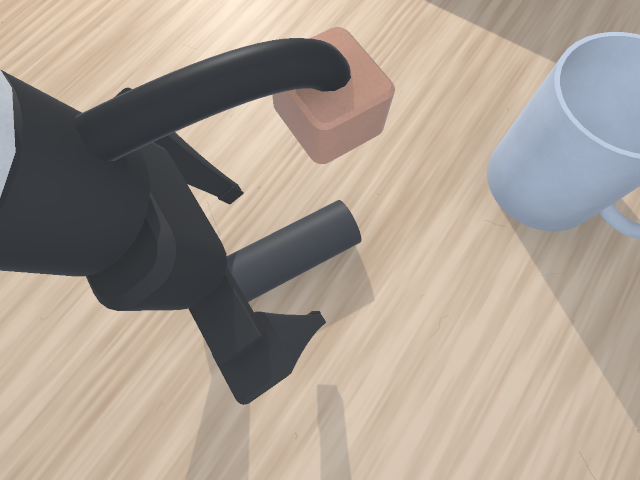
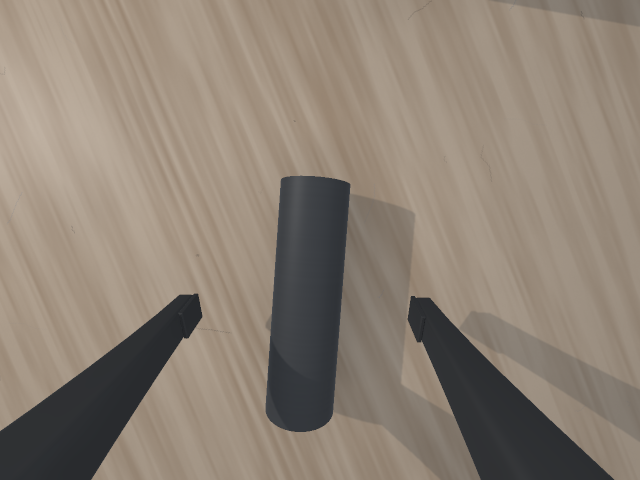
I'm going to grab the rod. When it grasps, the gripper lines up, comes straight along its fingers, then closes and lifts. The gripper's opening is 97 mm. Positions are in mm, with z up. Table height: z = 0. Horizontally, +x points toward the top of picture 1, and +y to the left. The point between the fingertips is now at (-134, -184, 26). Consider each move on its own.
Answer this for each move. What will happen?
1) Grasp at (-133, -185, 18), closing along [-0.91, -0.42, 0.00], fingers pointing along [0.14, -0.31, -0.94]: It's held firmly, and lifts cleanly.
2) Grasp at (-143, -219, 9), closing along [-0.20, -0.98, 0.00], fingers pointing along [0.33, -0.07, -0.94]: A finger hits the rod on the way in.
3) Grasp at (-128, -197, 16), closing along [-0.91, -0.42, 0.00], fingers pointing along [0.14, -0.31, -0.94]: It's held firmly, and lifts cleanly.
